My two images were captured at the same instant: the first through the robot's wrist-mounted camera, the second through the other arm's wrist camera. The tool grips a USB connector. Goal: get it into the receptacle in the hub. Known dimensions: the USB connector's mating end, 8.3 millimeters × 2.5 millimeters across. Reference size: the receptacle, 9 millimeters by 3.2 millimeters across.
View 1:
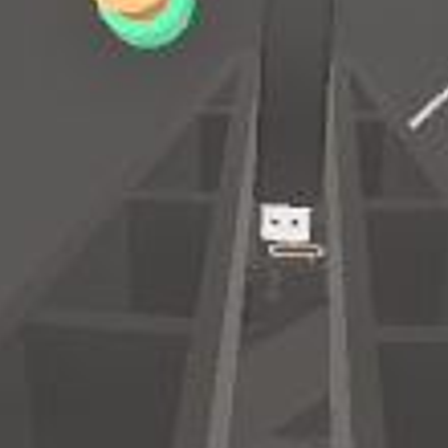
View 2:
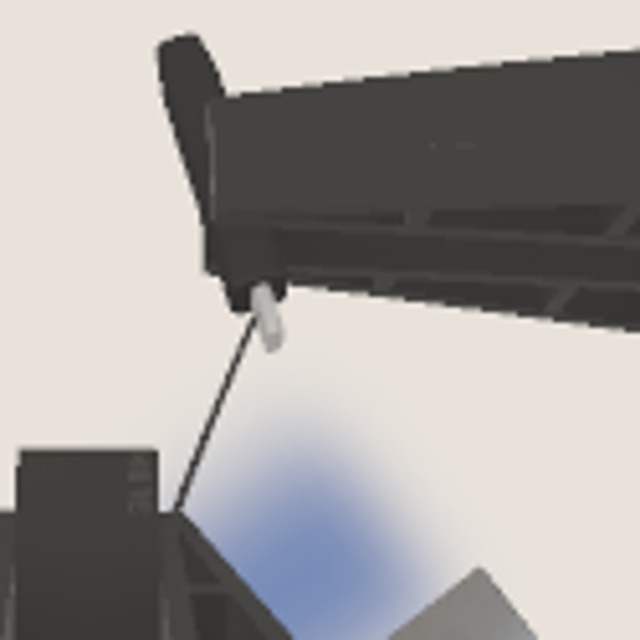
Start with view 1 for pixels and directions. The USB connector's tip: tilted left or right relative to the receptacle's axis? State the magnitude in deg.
Left, 1.3°
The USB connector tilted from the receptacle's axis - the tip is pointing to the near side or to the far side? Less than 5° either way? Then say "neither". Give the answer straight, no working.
Near side
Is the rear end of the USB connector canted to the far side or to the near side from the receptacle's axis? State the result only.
Far side
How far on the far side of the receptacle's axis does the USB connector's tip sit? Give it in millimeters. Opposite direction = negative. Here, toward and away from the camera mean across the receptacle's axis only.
-22.5
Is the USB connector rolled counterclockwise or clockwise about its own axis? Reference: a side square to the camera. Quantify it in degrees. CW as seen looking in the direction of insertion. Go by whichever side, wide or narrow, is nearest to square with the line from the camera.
Unclear from this view: somewhere between 26.0° clockwise and 14.0° counterclockwise. I'd look again from closer, or from another side.
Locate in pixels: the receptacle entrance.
(296, 250)
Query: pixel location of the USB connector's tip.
(284, 239)
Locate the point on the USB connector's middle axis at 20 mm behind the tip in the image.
(291, 127)
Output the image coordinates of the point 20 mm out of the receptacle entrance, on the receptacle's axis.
(300, 162)
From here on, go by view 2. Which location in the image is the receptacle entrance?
(105, 466)
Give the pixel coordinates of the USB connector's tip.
(275, 341)
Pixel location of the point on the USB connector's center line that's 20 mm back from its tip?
(232, 212)
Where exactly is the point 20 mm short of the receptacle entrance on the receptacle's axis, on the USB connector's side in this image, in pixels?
(105, 322)
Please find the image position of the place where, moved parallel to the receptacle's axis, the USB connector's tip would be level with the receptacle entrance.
(279, 461)
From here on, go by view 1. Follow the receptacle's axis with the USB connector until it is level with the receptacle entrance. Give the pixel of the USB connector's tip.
(281, 315)
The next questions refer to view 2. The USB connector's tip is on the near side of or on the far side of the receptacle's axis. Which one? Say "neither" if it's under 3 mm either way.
neither
